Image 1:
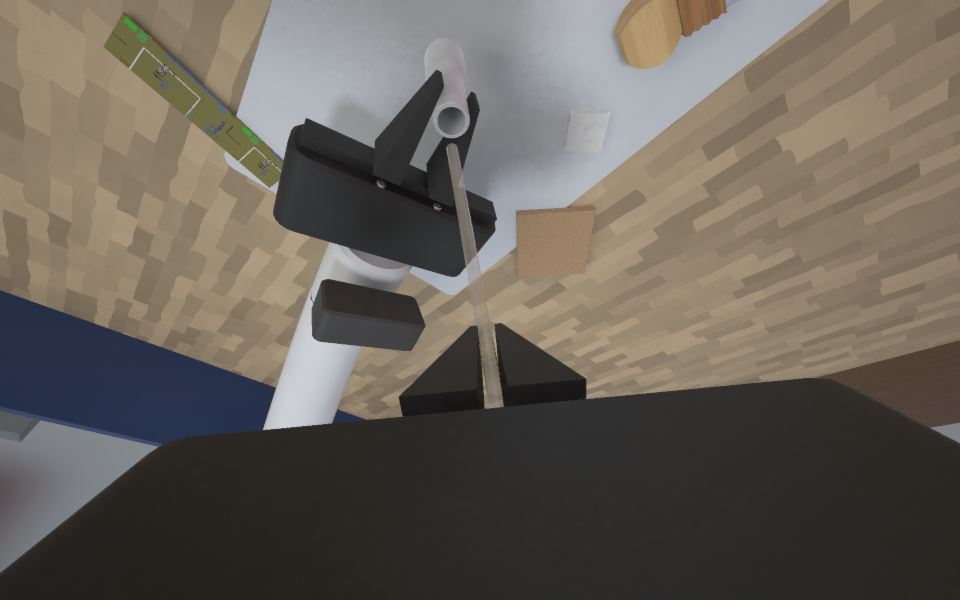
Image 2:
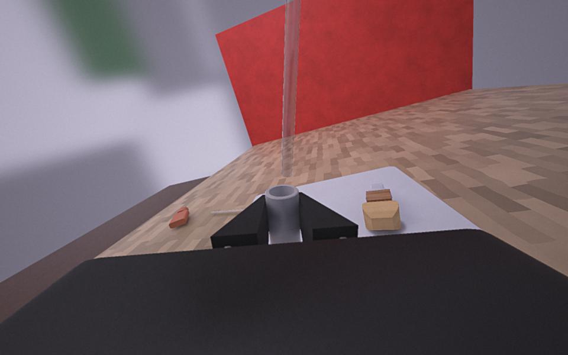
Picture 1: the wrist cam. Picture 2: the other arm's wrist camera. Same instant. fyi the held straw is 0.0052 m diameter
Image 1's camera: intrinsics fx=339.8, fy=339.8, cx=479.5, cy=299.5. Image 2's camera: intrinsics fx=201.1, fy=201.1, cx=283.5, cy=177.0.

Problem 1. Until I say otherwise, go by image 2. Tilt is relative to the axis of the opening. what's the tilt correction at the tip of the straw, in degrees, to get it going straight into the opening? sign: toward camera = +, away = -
+3°
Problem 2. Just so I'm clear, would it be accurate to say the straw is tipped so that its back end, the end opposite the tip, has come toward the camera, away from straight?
Yes
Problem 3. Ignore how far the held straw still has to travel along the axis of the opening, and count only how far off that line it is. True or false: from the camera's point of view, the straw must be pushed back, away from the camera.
True
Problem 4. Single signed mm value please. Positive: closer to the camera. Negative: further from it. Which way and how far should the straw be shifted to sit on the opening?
-6.3
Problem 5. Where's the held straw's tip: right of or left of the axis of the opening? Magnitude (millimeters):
3.0 mm right
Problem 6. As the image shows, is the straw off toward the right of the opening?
Yes
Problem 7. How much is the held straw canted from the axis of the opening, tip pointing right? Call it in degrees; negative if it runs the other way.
-5
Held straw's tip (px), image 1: (451, 148)
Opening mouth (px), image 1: (451, 121)
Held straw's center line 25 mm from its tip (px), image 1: (458, 186)
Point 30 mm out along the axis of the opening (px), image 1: (456, 159)
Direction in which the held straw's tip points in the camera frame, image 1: [-0.16, -0.88, 0.45]
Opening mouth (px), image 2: (281, 190)
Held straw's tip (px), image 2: (286, 175)
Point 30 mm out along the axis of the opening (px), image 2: (277, 132)
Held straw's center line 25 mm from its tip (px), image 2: (288, 120)
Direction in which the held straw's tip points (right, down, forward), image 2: [-0.03, 0.92, 0.40]
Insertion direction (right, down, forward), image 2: [0.06, 0.93, 0.36]
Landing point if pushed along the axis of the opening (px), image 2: (288, 195)
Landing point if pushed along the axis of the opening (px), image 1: (450, 135)
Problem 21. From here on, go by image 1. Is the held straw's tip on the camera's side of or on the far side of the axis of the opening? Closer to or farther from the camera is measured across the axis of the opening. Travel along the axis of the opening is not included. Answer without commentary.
Far side
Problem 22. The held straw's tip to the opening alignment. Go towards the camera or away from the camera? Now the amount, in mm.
6.9 mm towards
